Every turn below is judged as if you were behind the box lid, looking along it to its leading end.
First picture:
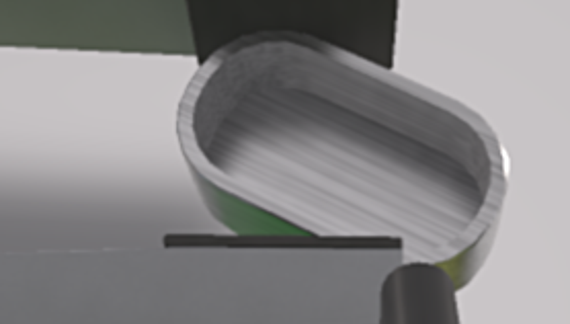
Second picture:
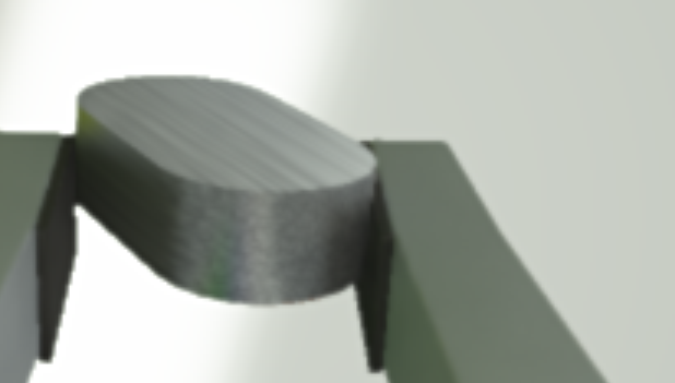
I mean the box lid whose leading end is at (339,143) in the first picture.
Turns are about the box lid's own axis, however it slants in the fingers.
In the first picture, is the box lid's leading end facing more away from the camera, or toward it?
Toward
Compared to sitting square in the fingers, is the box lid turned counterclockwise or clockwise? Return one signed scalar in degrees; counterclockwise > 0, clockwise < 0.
28
